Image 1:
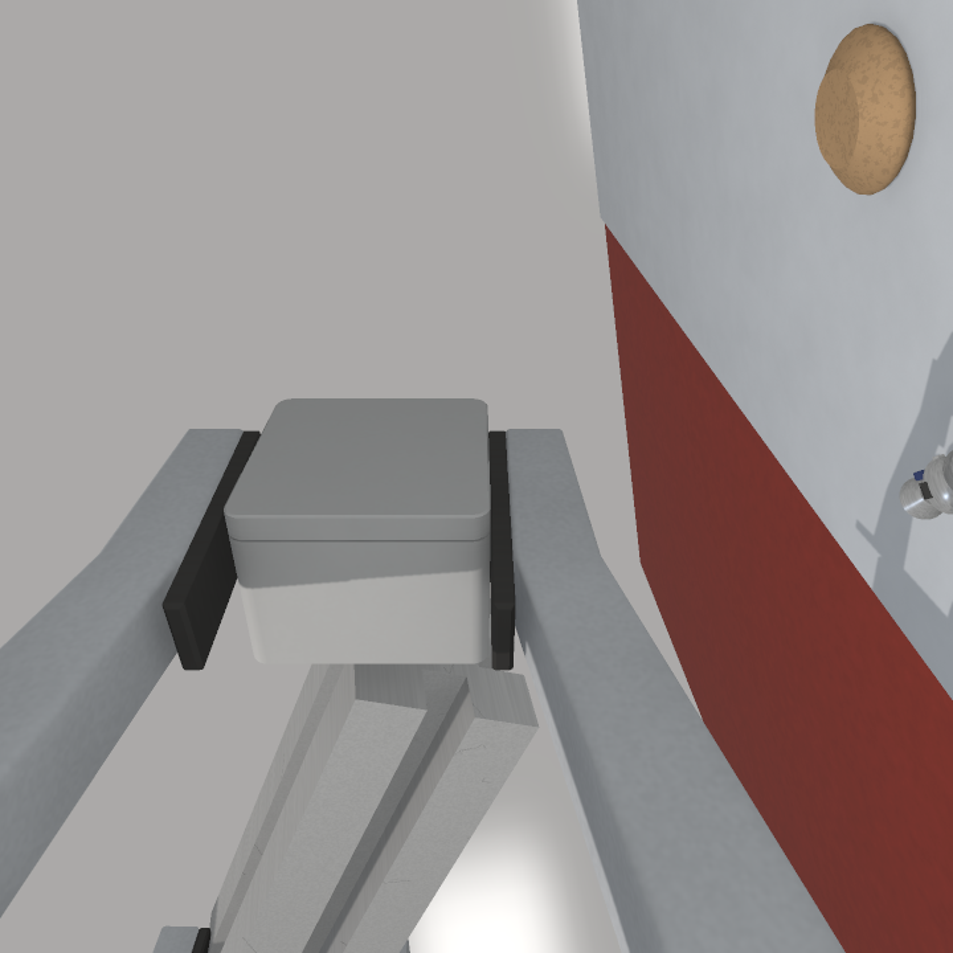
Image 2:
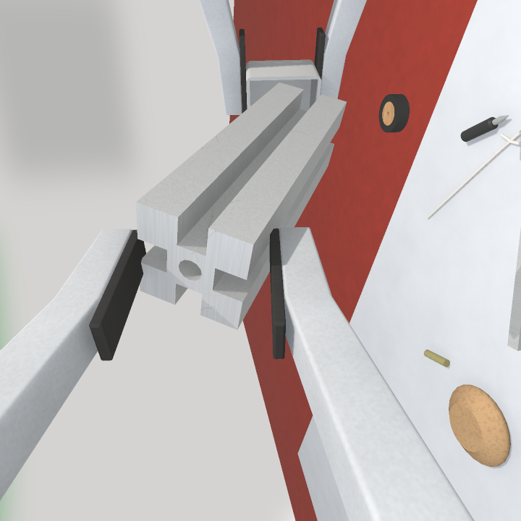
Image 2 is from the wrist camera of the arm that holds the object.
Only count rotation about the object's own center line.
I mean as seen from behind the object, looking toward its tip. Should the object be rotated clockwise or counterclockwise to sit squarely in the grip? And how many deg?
10.1 degrees counterclockwise
